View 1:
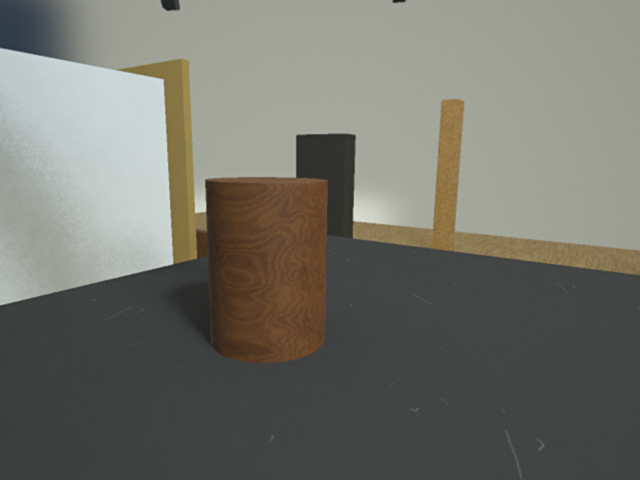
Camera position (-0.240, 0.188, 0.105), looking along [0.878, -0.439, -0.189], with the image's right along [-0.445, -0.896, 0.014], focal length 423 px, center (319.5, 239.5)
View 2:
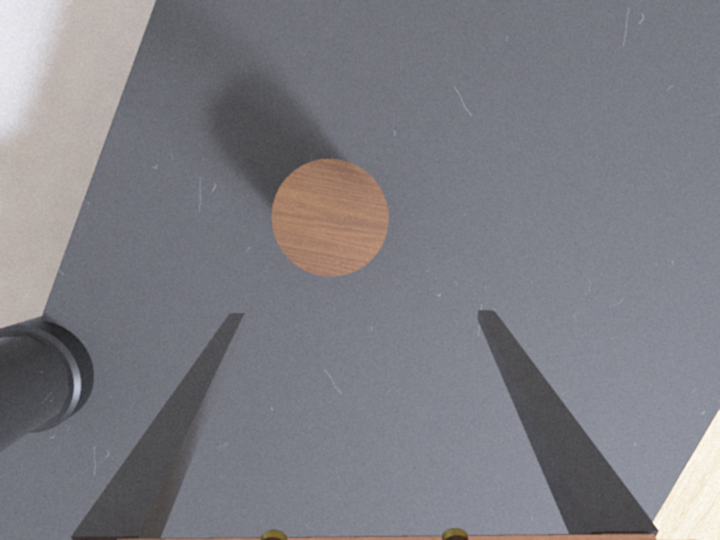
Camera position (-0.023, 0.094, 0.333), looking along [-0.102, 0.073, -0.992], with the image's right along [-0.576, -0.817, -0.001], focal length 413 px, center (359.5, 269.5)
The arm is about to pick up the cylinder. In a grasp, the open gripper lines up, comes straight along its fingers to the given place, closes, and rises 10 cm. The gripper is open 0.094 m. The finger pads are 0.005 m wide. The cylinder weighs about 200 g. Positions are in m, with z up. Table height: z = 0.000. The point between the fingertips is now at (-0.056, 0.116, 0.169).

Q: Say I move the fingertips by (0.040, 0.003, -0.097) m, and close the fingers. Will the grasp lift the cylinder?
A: Yes

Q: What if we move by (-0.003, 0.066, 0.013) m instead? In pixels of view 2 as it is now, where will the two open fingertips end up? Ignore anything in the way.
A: (105, 425) and (348, 422)

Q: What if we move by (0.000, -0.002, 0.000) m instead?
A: (249, 314) and (481, 311)

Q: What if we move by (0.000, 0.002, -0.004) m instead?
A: (245, 316) and (472, 313)

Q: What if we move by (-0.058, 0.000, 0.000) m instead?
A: (328, 426) and (552, 423)

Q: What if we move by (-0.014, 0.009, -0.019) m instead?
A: (260, 341) and (466, 339)

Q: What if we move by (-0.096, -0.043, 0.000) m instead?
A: (464, 442) and (688, 439)

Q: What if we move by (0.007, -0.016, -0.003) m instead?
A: (268, 280) and (498, 277)
